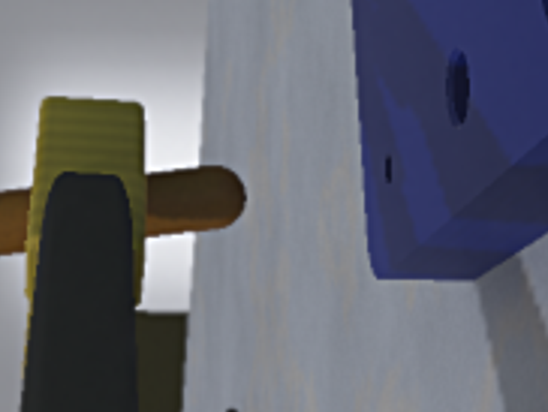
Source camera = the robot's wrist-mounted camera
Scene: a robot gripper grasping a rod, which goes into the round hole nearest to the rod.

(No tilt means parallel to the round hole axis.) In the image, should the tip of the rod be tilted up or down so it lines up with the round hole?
down
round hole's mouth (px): [457, 87]
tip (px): [245, 193]
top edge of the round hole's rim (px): [457, 52]
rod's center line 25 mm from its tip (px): [19, 220]
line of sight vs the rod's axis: 84°
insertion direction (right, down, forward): [1.00, 0.01, -0.06]
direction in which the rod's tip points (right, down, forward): [0.99, -0.13, -0.06]
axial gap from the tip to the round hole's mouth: 22.7 mm
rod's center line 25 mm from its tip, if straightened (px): [17, 189]
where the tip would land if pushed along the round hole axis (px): [456, 196]
